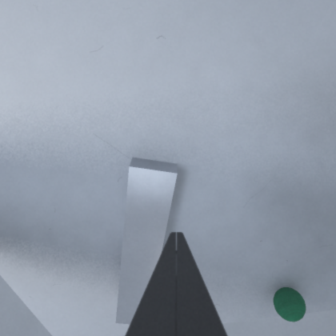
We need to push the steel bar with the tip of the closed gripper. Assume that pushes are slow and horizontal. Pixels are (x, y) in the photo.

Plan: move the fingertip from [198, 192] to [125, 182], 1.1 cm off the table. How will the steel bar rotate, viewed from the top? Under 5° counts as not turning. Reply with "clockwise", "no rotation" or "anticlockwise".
anticlockwise

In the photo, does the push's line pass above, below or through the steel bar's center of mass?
Above it
